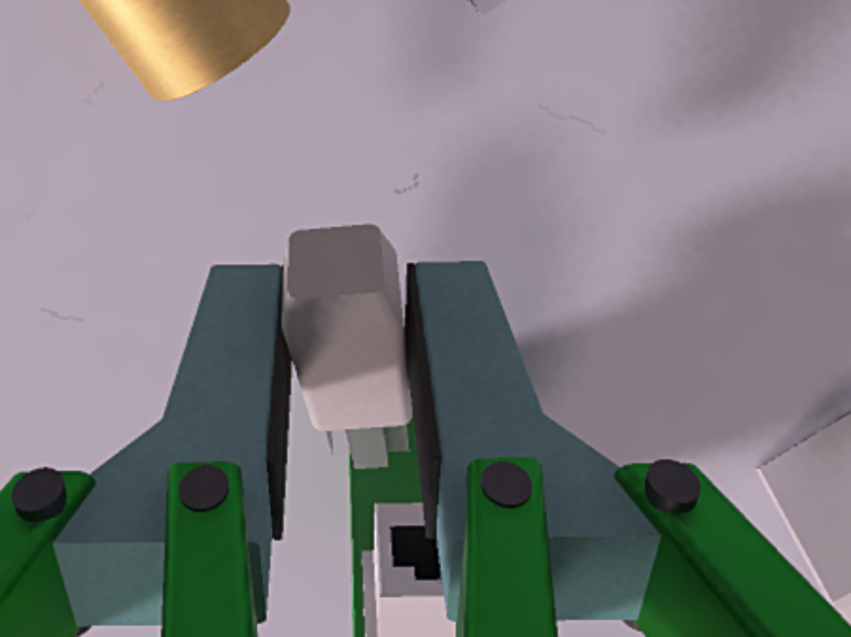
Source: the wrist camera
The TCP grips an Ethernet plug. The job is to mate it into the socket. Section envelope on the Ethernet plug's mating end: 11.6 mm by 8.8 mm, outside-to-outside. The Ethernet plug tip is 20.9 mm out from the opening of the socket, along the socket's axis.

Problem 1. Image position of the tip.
(369,432)
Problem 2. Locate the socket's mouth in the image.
(428,545)
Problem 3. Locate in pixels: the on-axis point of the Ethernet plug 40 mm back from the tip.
(341,293)
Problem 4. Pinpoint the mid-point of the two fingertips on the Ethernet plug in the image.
(348,300)
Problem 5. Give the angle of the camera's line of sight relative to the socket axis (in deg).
35°
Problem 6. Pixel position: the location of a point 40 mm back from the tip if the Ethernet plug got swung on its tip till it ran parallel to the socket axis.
(370,218)
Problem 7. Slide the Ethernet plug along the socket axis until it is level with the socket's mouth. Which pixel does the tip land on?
(369,520)
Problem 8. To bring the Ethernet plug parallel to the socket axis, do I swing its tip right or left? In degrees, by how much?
left, 4°
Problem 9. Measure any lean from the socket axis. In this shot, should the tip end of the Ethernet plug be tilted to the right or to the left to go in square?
It should be tilted to the left.
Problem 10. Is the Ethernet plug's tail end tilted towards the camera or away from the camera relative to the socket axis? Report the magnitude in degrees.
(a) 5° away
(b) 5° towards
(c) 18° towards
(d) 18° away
c
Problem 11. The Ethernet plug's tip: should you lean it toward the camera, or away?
toward
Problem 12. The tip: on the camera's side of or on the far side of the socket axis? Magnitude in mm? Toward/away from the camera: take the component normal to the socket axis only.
far side, 3.7 mm
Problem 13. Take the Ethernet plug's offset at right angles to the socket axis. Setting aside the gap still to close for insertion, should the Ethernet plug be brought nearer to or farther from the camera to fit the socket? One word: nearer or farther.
nearer
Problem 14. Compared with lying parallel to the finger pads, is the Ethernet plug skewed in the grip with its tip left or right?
right
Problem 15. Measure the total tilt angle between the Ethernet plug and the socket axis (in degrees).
19°
